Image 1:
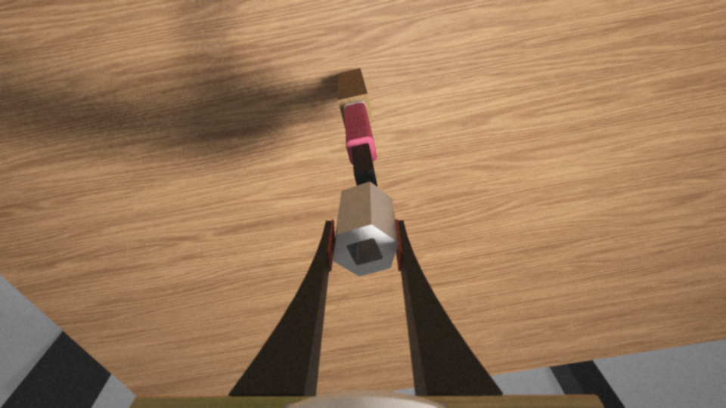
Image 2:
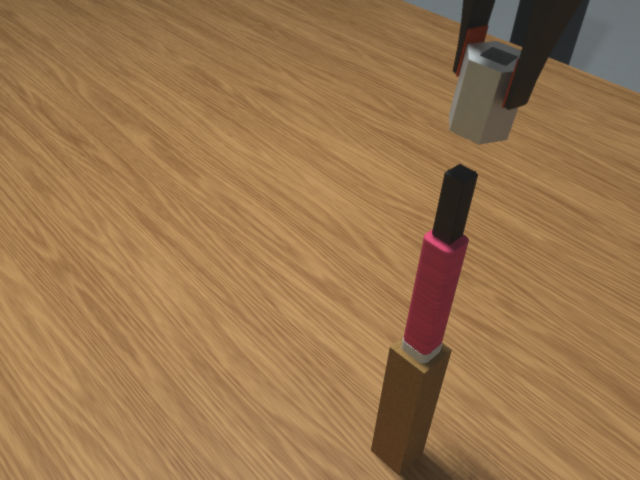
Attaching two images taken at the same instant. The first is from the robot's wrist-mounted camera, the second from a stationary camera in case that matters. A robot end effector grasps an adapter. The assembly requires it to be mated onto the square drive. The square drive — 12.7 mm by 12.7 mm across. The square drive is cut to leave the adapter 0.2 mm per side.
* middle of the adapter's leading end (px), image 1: (364, 206)
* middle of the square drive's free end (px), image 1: (366, 181)
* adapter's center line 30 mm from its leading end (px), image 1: (364, 242)
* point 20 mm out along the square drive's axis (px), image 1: (368, 199)
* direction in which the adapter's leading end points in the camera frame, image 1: [0.00, -0.56, 0.83]
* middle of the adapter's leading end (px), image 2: (477, 127)
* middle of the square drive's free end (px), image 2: (462, 170)
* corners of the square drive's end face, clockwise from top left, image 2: (447, 169), (459, 162), (476, 171), (464, 178)
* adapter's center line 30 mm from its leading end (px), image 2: (494, 69)
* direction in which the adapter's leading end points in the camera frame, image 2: [-0.09, 0.73, 0.67]
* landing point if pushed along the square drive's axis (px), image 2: (466, 172)
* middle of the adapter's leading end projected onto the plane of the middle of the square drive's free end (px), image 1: (361, 182)
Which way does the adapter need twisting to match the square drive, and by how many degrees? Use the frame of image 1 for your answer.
Clockwise, 8.4°
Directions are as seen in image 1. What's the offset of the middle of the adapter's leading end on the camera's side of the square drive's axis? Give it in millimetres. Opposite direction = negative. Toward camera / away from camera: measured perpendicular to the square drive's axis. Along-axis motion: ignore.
-0.2
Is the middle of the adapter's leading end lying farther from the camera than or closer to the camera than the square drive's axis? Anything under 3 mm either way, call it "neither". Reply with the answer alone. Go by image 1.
neither
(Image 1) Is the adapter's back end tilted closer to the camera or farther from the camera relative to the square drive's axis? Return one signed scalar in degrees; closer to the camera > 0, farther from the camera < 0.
-0.1
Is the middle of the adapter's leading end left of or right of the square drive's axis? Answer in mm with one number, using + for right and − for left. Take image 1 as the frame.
-2.6
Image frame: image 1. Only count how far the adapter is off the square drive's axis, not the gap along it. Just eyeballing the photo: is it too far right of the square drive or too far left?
It's too far left.
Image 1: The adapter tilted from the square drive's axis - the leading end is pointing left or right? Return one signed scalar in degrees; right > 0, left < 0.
3.7
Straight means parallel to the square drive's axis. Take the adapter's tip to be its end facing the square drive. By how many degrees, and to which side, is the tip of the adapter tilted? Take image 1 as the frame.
3.7° to the right
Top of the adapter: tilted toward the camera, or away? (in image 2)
Toward
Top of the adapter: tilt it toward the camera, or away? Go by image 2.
Away
